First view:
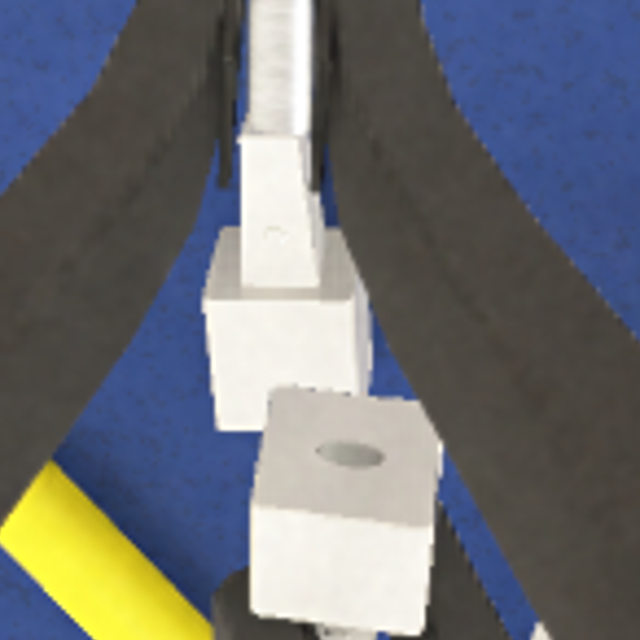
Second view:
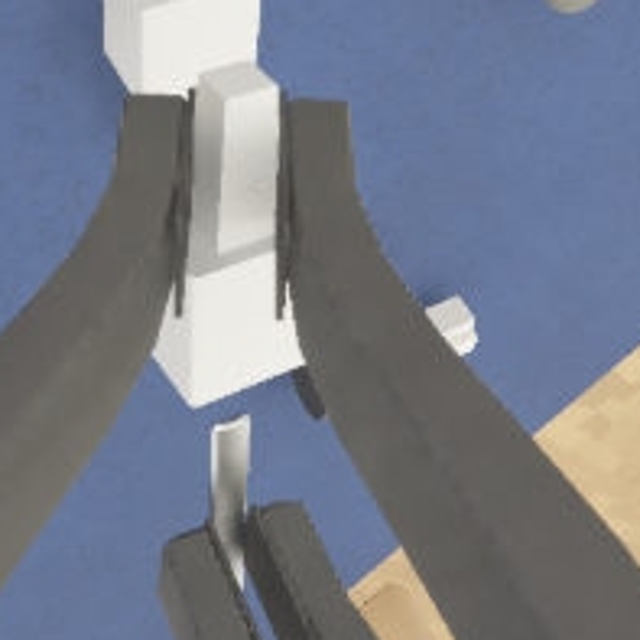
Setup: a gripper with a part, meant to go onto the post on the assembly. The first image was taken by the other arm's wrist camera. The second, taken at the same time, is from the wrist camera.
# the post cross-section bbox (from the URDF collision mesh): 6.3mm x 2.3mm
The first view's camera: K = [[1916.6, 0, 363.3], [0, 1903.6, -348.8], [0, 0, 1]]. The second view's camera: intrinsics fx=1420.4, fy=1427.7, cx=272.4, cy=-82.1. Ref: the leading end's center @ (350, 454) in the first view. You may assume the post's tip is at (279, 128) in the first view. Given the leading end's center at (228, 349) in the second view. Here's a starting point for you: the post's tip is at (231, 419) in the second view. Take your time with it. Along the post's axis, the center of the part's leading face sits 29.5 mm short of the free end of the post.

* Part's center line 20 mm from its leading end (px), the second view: (232, 220)
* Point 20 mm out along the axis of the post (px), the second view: (234, 311)
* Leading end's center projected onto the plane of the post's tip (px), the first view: (361, 269)
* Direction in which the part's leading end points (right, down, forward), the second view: [-0.04, 0.90, 0.43]
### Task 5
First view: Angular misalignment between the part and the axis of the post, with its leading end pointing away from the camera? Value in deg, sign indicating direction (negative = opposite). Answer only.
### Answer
0
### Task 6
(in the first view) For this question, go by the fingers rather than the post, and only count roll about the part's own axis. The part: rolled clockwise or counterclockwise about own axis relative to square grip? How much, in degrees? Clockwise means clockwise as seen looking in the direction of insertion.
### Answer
31° counterclockwise
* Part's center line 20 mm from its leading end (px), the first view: (343, 561)
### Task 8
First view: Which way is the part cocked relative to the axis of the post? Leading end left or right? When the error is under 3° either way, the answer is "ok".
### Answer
ok
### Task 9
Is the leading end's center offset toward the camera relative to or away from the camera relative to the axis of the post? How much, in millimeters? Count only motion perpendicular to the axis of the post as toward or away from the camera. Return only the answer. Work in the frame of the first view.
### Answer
15.9 mm toward
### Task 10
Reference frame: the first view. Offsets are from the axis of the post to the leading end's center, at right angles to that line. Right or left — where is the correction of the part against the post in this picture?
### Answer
Left
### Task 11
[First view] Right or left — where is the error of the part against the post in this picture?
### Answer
Right
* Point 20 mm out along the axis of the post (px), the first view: (276, 257)
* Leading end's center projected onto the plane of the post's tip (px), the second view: (222, 518)
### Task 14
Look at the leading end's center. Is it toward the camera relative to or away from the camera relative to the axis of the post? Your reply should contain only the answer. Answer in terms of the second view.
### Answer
Toward
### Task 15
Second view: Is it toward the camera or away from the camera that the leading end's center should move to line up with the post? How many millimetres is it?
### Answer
17.9 mm away
